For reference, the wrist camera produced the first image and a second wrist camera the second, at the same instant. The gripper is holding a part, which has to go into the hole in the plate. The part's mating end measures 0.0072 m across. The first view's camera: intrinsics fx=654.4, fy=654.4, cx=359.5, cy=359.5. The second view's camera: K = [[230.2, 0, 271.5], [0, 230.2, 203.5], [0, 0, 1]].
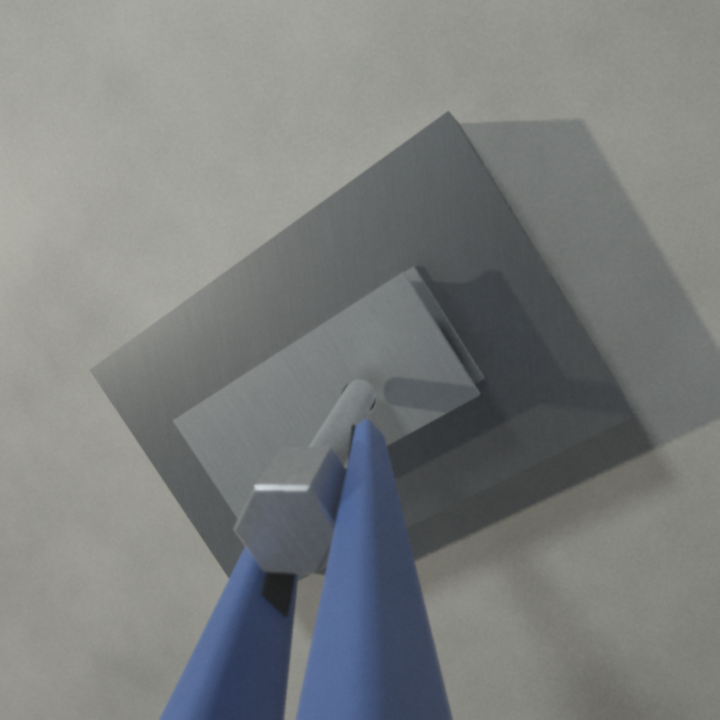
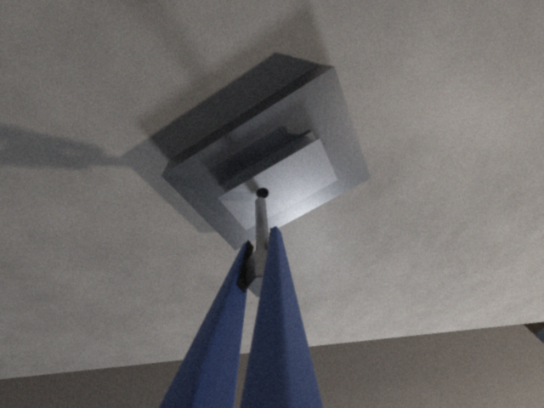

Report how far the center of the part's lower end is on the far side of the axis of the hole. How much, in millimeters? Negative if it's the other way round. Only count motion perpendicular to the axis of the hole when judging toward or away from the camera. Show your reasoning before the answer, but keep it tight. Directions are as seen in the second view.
The second view: tip at [260, 202], hole at [262, 193]
The first view: tip at [360, 394], hole at [358, 398]
Let g be the gap along the axis, d the offset away from the second view's camera, and s the offset to the right in the second view
s ≈ -2.6 mm
In the second view it looks 5.2 mm out along the axis: 0.53 g + 0.85 d + 0.01 s = 5.2
In the first view it looks -1.0 mm out along the axis: 0.37 g - 0.55 d + 0.74 s = -1.0
Solving: g = 6.0 mm, d = 2.4 mm
=> 2.4

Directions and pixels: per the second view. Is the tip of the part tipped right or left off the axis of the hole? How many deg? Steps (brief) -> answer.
Tip at [260, 202]
50 mm back along its center line: [263, 258]
If it were straight, that would be at [272, 259]
The difference has a component of 8.7 px left
At about 2.13 px/mm, that's 8.7 / 2.13 = 4.1 mm
Its tail end leans asin(4.1 / 50) = 5° that way, so its tip points right
=> Right, 5°

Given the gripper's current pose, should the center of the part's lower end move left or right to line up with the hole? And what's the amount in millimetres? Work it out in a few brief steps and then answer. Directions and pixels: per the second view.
Tip at [260, 202], hole at [262, 193]
Gap along the axis ≈ 6.0 mm
Pushed straight in, it lands at [259, 197]
Its miss has a component of 3.8 px left
Scale that way ≈ 1.49 px/mm
Offset = 3.8 / 1.49 = 2.6 mm
=> Right, 2.6 mm

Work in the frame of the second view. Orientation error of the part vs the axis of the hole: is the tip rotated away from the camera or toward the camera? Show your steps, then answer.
Tip at [260, 202]
50 mm back along its center line: [263, 258]
If it were straight, that would be at [272, 259]
The difference has a component of 2.4 px toward the camera
At about 1.46 px/mm, that's 2.4 / 1.46 = 1.6 mm
Its tail end leans asin(1.6 / 50) = 2° that way, so its tip points away from the camera
=> Away
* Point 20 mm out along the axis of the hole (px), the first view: [335, 424]
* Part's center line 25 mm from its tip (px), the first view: [340, 431]
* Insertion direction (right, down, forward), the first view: [0.24, -0.22, 0.94]
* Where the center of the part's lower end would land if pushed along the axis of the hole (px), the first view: [366, 387]

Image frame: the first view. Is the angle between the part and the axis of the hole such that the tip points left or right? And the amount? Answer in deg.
Left, 5°

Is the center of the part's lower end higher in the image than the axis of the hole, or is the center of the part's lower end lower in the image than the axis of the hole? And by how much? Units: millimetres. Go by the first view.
Higher, 2.9 mm

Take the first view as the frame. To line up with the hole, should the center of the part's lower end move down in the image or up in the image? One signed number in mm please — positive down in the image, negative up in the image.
2.9
